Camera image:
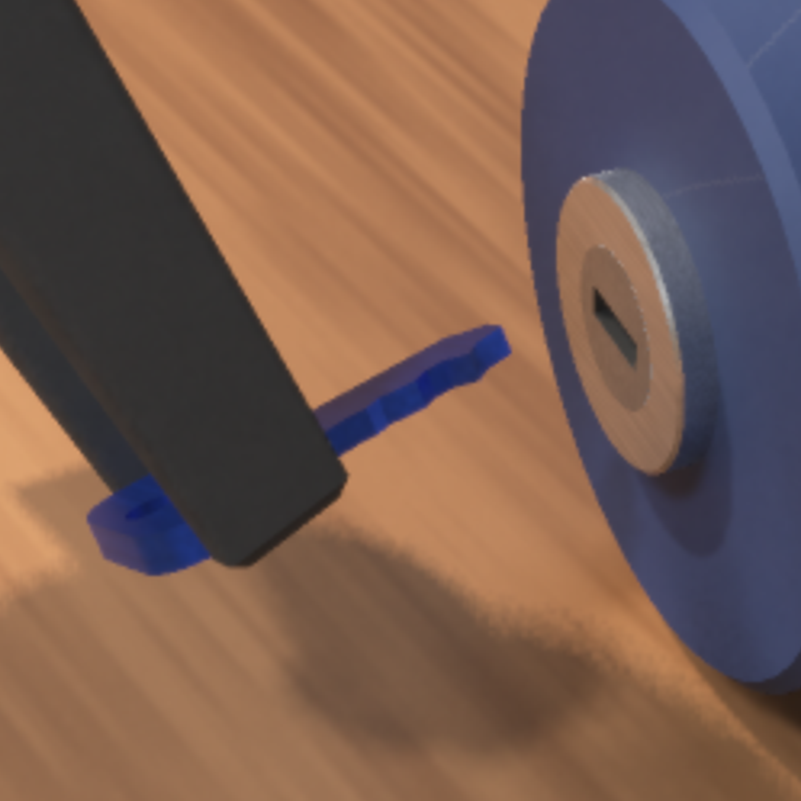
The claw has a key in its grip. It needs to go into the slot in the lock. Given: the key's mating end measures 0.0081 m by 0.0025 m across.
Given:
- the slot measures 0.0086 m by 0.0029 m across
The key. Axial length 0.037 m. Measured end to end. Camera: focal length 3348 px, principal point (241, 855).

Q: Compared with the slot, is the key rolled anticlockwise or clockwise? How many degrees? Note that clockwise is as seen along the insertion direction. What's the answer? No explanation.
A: Anticlockwise, 30 degrees

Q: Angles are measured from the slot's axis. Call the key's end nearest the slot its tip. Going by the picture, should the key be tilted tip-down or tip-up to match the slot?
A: tip-down

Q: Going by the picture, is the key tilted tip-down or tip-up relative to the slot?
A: tip-up

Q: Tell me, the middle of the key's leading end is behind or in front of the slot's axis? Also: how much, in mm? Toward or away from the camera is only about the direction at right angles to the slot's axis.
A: In front, 1.9 mm

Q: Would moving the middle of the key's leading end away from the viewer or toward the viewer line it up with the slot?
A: Away

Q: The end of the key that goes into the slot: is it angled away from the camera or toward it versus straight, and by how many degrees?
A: Away from the camera, 5°

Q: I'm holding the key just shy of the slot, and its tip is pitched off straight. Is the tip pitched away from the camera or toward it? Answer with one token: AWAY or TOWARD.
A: AWAY

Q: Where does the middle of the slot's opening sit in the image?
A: (615, 328)

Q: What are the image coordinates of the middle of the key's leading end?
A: (500, 338)

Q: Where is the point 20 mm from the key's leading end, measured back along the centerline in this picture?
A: (296, 450)

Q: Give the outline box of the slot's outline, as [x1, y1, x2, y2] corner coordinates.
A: [593, 285, 637, 372]

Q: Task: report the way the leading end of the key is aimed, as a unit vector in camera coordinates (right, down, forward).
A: [0.84, -0.49, 0.24]

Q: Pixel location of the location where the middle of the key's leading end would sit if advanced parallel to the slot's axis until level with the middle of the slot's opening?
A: (617, 306)
